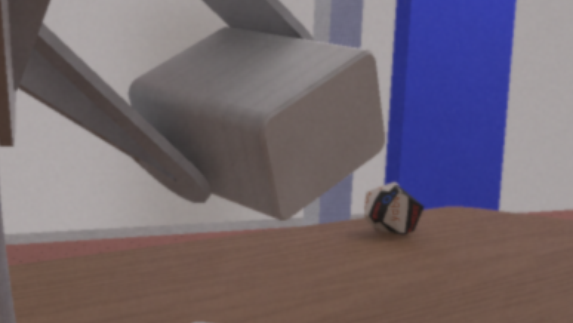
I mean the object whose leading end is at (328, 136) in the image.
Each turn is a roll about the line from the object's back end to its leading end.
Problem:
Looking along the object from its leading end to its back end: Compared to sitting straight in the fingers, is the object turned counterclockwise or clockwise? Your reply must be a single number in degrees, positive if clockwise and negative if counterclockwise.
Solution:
+21
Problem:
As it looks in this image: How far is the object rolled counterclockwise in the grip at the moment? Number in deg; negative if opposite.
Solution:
-21
